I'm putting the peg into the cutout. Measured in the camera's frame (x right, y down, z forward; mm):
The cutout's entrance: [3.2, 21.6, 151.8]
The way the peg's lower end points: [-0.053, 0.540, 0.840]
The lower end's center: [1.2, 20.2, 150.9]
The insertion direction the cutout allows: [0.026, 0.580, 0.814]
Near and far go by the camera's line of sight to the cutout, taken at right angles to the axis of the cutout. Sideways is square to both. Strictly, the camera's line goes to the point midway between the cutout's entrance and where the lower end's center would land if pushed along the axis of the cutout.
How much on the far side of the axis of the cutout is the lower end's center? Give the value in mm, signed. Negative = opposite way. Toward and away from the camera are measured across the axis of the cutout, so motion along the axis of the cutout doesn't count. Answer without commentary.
1
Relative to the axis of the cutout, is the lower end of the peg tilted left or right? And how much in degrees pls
left, 4°
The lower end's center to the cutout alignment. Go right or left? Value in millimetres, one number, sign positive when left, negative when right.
-2
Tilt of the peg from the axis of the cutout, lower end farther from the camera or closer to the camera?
farther
